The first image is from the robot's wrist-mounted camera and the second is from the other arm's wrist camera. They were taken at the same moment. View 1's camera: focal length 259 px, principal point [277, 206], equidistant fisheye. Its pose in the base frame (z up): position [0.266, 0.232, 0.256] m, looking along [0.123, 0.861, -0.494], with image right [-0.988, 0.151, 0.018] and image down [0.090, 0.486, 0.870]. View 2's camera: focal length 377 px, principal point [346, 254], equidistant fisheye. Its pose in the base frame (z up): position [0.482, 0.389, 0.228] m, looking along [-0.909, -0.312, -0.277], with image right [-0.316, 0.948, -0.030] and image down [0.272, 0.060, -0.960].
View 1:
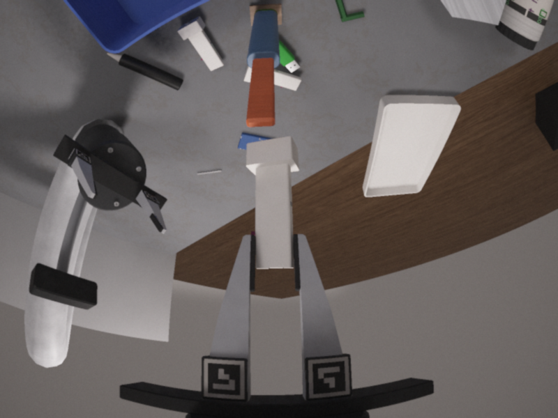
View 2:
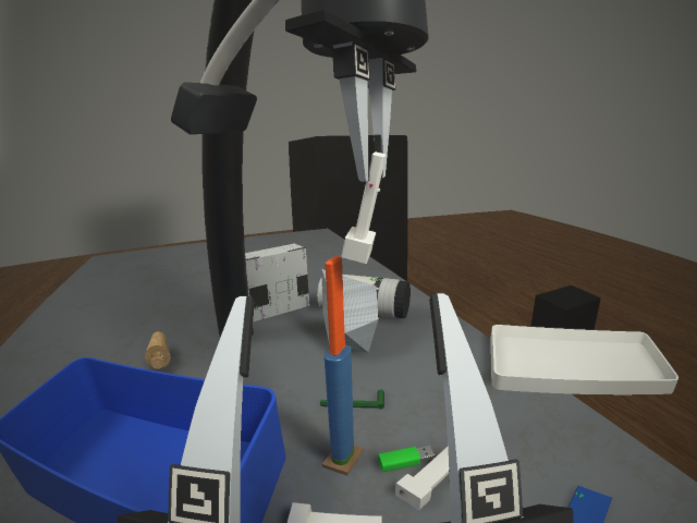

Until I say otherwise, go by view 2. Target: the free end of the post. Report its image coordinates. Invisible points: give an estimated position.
[333, 258]
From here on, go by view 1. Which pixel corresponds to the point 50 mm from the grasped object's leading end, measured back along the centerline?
[274, 247]
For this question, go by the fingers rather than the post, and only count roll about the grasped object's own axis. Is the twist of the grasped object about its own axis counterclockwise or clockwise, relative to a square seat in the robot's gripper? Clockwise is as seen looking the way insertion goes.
Counterclockwise
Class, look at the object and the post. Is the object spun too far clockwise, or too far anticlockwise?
anticlockwise
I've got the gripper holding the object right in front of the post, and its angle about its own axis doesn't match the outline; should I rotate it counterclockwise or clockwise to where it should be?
Rotate it 15° clockwise.
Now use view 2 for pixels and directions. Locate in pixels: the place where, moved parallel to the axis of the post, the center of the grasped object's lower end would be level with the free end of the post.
[356, 258]
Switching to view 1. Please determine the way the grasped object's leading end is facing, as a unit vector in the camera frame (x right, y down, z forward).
[-0.02, -0.97, 0.26]
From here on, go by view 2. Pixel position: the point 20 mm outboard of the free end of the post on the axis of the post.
[332, 225]
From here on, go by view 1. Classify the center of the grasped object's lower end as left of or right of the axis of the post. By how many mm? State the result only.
Right, 6.0 mm
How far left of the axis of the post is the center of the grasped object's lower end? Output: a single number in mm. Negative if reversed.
-6.0
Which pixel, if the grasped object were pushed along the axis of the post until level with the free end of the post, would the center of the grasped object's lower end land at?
[272, 142]
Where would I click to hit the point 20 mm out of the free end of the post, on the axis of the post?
[259, 156]
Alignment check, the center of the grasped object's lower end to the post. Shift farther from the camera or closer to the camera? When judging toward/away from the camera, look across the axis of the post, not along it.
Closer
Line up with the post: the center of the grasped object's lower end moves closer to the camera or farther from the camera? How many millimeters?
Closer, 12.3 mm
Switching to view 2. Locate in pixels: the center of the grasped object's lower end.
[356, 254]
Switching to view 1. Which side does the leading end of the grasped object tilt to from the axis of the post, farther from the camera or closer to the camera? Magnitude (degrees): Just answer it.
Closer, 15°
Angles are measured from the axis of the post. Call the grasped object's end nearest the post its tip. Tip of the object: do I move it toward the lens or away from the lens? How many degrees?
Away from the lens, 15°
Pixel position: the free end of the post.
[260, 124]
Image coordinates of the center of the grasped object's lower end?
[272, 146]
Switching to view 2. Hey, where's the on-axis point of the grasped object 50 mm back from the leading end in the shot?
[375, 170]
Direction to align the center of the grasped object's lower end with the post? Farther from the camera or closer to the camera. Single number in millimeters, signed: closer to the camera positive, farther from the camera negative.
-1.0
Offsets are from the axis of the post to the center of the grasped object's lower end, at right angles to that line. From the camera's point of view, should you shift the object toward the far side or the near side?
The far side
